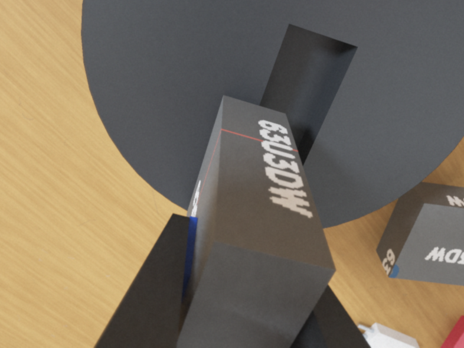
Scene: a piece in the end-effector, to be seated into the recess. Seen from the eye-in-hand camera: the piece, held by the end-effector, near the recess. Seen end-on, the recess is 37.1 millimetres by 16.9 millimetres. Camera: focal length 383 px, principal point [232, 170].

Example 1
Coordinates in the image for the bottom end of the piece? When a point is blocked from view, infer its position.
[232, 166]
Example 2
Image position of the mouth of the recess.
[293, 109]
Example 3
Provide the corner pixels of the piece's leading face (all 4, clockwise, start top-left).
[223, 95], [285, 113], [240, 225], [187, 212]
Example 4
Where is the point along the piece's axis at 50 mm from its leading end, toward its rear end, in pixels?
[232, 328]
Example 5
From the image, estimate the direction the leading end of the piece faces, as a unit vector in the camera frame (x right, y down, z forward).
[0.00, -0.50, 0.87]
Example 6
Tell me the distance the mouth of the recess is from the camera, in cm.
9.8 cm
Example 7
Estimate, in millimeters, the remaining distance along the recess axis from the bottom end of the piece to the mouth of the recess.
2 mm
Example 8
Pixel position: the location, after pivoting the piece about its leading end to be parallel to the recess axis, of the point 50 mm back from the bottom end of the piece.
[232, 328]
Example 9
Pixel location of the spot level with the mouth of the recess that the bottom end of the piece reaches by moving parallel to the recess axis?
[232, 163]
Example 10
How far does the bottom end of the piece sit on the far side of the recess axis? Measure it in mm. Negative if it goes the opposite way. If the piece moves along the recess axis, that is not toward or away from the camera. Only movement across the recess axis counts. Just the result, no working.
12
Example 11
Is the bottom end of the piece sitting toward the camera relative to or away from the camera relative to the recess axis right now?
away
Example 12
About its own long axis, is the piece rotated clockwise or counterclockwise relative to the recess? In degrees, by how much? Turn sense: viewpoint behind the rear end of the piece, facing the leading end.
0°
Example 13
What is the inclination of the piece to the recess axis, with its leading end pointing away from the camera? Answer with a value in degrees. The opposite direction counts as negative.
0
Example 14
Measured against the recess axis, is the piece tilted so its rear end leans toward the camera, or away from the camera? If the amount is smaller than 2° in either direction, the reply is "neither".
neither
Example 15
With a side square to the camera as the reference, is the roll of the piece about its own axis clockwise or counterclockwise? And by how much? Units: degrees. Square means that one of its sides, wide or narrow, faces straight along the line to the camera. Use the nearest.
clockwise, 17°
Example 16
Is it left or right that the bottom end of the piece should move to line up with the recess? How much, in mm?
right, 18 mm
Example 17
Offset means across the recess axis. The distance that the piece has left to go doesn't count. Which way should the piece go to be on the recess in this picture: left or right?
right
